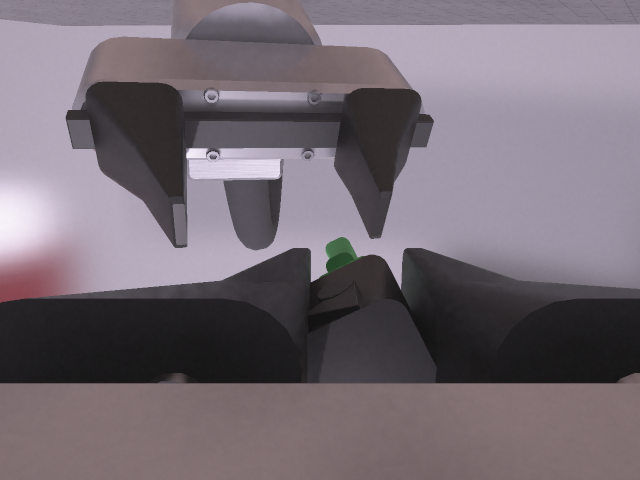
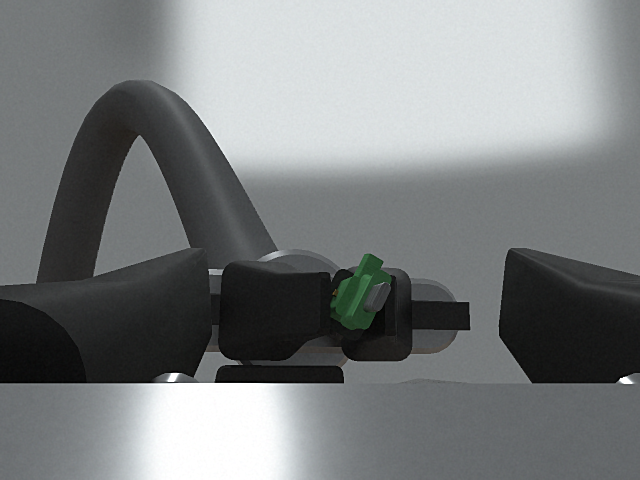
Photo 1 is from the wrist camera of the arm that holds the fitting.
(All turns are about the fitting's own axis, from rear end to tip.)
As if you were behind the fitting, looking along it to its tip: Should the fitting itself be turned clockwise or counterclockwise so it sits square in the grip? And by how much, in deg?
27 deg clockwise
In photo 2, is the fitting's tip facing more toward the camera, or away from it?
Toward
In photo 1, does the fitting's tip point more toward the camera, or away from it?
Away
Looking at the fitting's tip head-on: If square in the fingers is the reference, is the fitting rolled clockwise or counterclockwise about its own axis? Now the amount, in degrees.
27 deg clockwise
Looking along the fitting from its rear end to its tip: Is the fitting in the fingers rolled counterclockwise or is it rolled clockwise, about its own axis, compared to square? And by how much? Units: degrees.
27 deg counterclockwise
